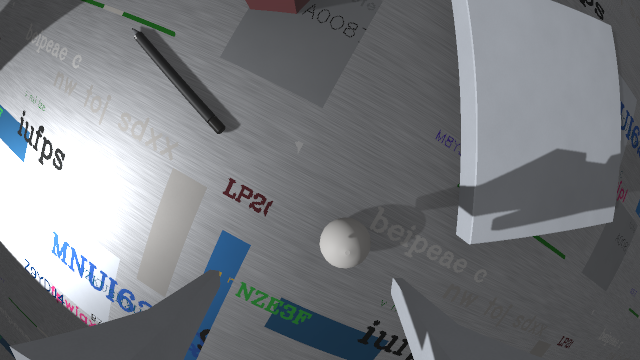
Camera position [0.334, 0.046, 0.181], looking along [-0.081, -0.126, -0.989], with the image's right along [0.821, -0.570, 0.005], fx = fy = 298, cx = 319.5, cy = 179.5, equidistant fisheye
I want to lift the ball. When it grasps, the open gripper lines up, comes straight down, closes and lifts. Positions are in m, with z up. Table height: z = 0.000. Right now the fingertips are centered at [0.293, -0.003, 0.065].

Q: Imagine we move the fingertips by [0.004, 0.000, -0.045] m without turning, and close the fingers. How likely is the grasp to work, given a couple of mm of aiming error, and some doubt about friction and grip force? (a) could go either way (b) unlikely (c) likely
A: a
